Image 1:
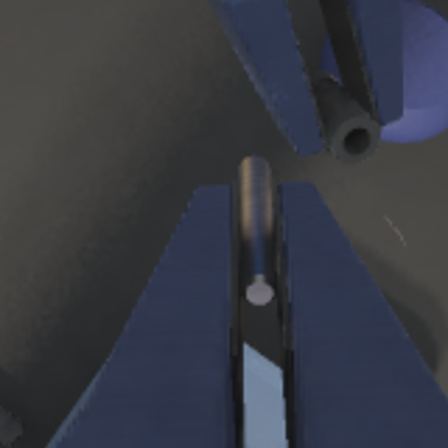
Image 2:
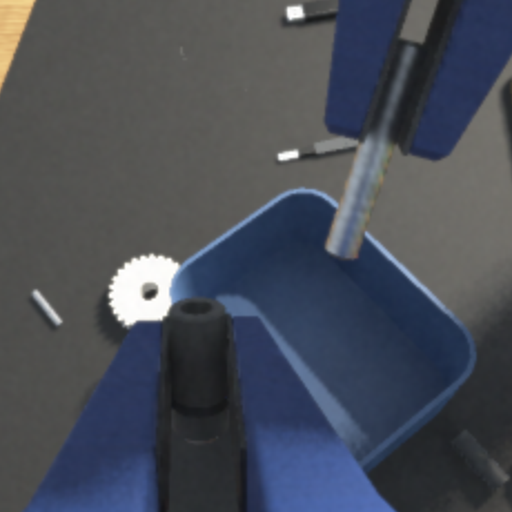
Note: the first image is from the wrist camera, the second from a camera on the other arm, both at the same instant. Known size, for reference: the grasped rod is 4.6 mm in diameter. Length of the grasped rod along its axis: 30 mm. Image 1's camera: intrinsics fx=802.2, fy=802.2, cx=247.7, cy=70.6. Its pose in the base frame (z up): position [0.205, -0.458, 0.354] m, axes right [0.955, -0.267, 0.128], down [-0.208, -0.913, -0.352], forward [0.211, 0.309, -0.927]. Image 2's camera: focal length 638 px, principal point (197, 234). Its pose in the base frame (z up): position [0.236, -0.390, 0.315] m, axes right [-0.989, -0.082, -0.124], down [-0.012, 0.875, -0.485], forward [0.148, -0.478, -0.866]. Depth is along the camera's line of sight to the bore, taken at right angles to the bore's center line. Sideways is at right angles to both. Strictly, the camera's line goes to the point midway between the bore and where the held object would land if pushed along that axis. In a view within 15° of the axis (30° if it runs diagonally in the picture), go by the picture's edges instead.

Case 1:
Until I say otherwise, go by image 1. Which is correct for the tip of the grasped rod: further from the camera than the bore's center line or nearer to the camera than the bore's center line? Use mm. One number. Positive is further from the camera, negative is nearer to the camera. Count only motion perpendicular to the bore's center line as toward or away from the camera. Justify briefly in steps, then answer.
Image 1: tip at (254, 166), bore at (357, 141)
Image 2: tip at (339, 255), bore at (196, 307)
Let g be the gap along the axis, d the offset away from image 1's camera, and s the offset to the right in image 1
s ≈ -16.4 mm
In image 1 it looks -7.3 mm out along the axis: 0.61 g + 0.79 d + 0.07 s = -7.3
In image 2 it looks 6.7 mm out along the axis: 0.92 g + 0.37 d - 0.12 s = 6.7
Solving: g = 12.0 mm, d = -17.1 mm
Final answer: -17.1
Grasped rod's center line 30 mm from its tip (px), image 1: (259, 292)
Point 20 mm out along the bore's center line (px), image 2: (192, 188)
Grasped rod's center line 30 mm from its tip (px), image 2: (411, 42)
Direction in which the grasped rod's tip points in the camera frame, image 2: [-0.23, 0.91, 0.34]
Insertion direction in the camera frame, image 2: [0.03, 0.96, 0.28]
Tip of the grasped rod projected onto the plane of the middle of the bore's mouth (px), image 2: (337, 332)
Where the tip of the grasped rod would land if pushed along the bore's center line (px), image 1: (234, 131)
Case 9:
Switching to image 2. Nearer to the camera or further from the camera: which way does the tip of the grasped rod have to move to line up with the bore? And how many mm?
Further, 8.9 mm
